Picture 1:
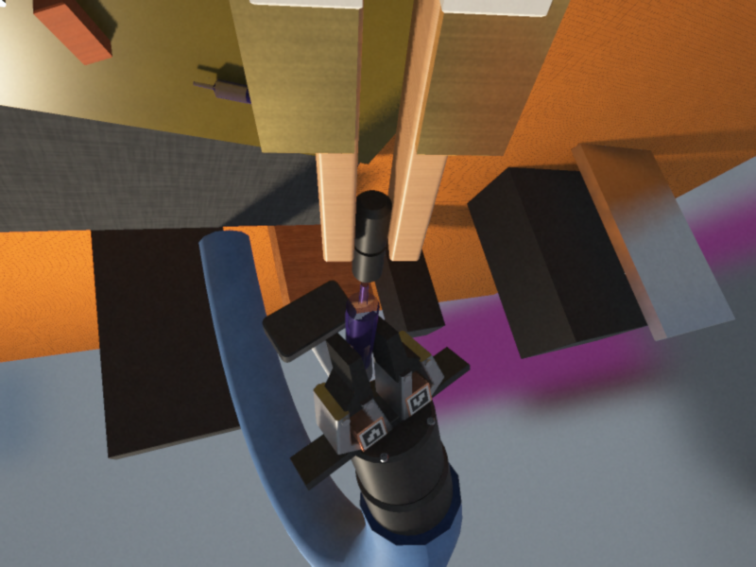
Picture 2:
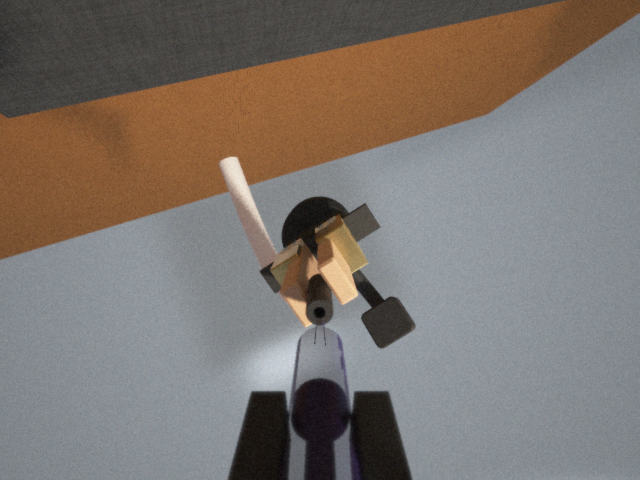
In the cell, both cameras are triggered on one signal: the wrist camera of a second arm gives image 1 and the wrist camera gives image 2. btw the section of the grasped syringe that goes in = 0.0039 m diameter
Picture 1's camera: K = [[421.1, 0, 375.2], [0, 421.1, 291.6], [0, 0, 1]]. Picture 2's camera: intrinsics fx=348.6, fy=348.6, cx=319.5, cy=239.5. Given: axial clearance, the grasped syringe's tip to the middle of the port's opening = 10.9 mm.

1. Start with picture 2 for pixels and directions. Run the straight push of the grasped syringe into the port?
Yes. It's lined up and straight, so guide it straight in.
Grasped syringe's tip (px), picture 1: (364, 284)
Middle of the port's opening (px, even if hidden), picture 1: (367, 270)
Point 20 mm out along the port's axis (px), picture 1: (364, 295)
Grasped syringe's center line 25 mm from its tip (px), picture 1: (362, 311)
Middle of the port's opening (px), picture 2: (319, 312)
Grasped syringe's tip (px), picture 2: (320, 322)
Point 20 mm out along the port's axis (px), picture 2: (319, 334)
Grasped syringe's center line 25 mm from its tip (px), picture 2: (320, 356)
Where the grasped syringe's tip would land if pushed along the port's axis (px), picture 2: (320, 311)
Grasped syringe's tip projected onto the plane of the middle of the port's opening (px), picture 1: (366, 269)

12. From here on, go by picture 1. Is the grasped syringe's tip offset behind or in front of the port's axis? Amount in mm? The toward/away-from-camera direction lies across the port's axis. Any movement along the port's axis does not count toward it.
0.2 mm behind
